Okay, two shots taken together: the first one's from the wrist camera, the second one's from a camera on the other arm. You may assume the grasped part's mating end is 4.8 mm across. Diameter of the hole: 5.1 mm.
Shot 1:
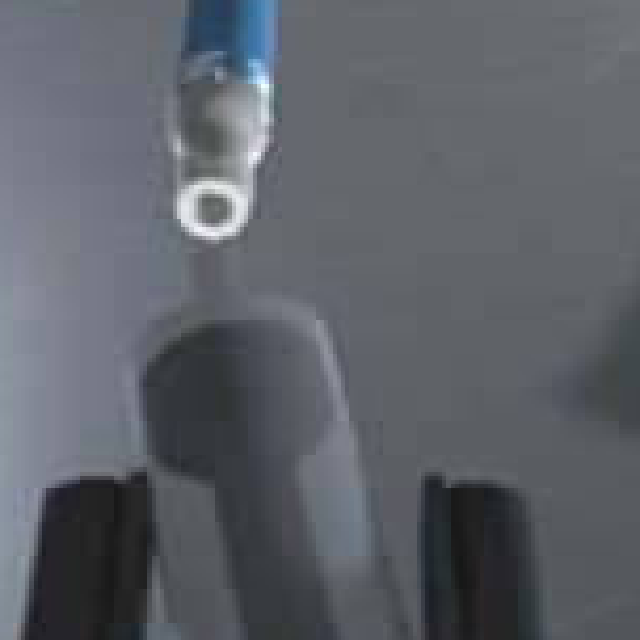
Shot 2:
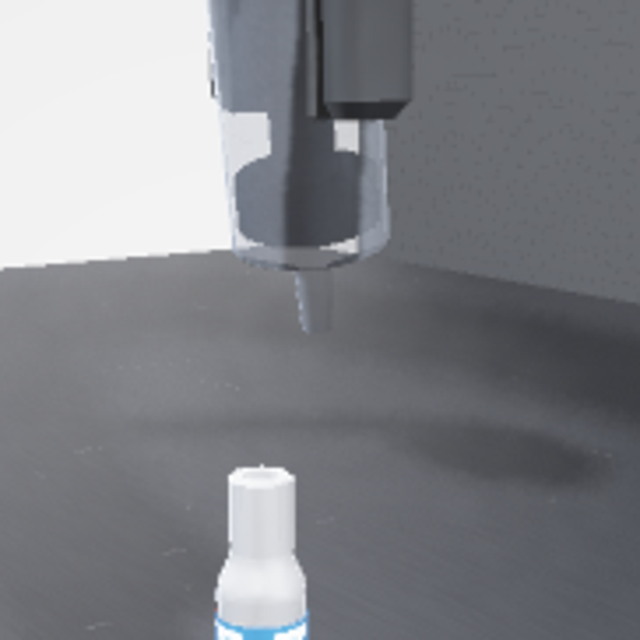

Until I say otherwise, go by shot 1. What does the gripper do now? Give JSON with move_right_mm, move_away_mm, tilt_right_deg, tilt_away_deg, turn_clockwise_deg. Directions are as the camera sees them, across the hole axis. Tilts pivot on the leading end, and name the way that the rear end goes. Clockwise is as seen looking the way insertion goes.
{"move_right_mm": 0.2, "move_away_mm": 7.8, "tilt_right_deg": -13, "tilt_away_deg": -9, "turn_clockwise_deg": 0}
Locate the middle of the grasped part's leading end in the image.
(204, 261)
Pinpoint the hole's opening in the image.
(211, 210)
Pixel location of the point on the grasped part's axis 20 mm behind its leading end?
(241, 424)
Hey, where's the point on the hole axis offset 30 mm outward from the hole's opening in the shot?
(195, 395)
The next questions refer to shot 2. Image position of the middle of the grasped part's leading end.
(317, 328)
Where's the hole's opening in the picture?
(260, 474)
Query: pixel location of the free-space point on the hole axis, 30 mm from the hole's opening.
(258, 242)
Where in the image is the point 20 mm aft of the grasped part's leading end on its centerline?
(305, 177)
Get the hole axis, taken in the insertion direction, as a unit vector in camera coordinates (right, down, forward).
[0.00, 0.95, 0.31]
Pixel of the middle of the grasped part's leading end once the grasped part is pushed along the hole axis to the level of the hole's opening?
(316, 469)
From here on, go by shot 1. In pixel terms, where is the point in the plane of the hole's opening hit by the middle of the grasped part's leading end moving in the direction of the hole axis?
(214, 153)
